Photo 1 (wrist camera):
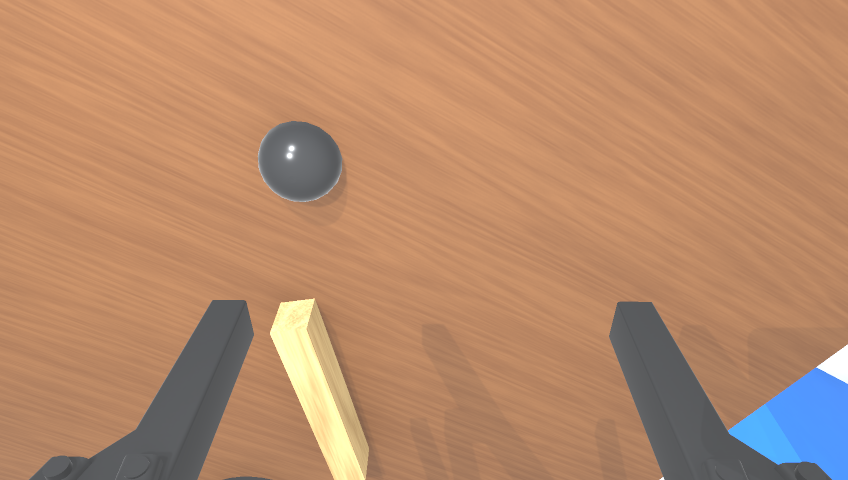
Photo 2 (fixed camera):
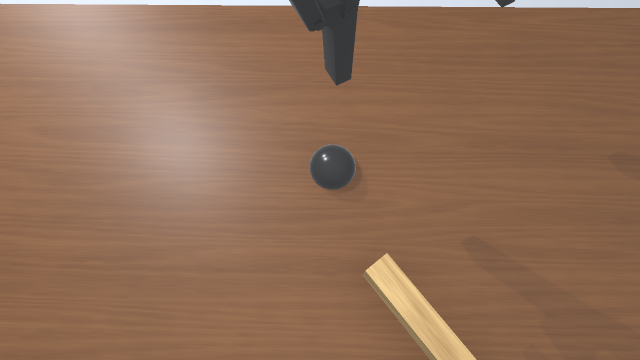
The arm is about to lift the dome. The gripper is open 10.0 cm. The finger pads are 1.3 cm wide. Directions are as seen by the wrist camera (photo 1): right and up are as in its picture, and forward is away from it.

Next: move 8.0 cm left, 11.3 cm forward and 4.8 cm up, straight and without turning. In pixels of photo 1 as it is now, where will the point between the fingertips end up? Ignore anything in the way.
(263, 186)

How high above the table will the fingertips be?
-0.5 cm

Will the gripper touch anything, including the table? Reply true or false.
true

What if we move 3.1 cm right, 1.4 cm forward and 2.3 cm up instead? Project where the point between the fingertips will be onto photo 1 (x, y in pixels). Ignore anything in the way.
(534, 236)

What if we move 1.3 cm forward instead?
(430, 313)

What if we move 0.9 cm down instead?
(430, 353)

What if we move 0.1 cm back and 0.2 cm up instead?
(430, 312)
